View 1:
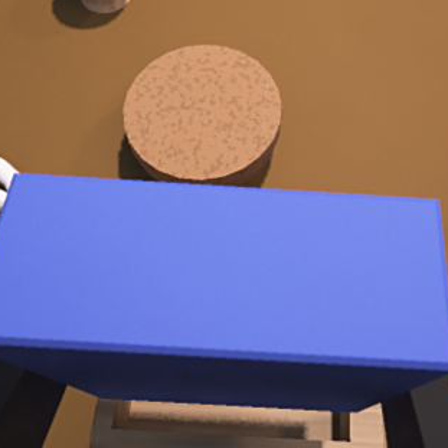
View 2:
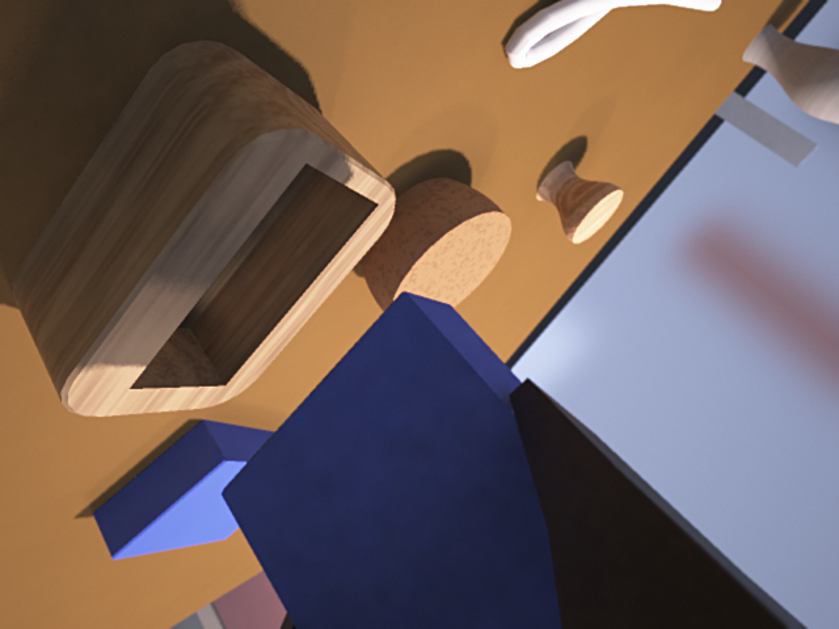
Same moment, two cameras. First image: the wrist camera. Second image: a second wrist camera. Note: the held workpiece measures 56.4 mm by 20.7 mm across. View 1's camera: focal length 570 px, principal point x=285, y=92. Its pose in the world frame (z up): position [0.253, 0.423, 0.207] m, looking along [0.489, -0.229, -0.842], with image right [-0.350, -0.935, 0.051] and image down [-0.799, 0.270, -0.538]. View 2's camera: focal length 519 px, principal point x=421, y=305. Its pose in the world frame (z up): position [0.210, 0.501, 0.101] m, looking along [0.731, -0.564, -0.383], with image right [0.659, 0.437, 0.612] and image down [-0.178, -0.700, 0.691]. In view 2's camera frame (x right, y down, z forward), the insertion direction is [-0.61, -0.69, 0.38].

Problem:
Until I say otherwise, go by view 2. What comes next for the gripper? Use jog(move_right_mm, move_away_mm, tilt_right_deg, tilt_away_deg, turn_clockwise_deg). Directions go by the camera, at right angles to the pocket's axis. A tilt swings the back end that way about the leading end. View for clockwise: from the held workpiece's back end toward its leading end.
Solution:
jog(-0.7, -1.4, 0, 0, 0)
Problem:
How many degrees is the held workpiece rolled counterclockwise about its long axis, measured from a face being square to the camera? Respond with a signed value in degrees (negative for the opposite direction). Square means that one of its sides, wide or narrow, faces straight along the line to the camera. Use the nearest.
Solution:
29
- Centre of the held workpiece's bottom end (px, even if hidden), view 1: x=234, y=355
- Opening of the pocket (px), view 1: x=236, y=378
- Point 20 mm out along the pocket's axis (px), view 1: x=234, y=368
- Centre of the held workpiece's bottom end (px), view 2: x=336, y=394
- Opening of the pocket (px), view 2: x=259, y=293
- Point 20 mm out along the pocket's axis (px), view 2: x=306, y=357
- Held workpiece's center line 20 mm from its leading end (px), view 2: x=394, y=473
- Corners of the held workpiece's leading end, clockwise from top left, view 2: x=401, y=291, x=444, y=304, x=287, y=471, x=223, y=488
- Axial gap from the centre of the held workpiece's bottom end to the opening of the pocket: 30 mm
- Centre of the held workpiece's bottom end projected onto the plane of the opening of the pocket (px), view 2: x=263, y=294
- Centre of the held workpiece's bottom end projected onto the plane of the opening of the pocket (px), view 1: x=236, y=371
